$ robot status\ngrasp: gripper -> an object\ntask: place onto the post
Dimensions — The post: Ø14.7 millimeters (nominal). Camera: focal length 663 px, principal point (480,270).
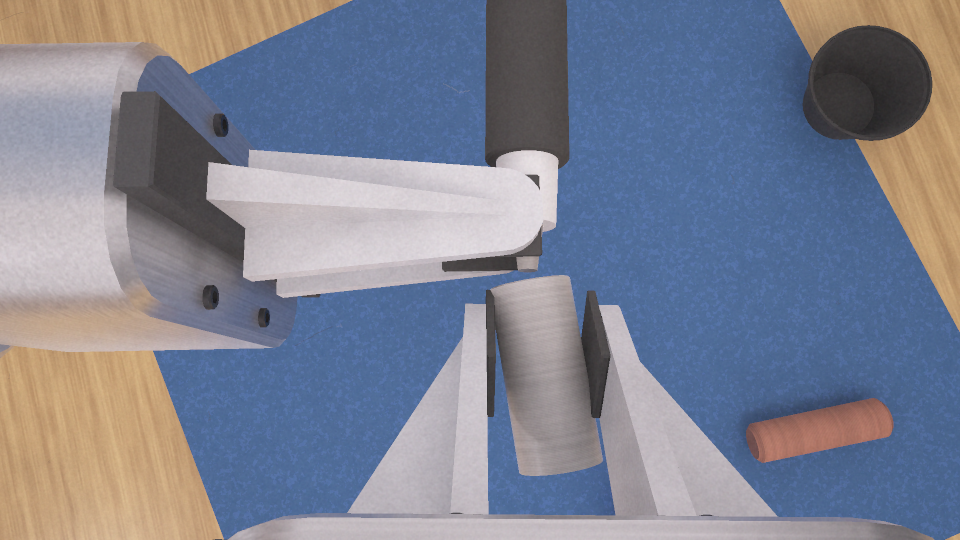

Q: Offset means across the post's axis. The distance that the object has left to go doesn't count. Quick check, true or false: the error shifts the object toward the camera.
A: False
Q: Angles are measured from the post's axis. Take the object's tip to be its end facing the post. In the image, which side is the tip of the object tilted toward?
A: Left
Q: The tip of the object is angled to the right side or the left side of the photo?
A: It is angled to the left side.
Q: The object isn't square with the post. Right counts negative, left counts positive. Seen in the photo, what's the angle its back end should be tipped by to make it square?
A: 9.4°
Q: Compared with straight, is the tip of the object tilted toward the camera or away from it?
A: The tip is tilted 3.7° toward the camera.
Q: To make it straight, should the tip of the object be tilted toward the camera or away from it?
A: The tip should be tilted 3.7° away from the camera.
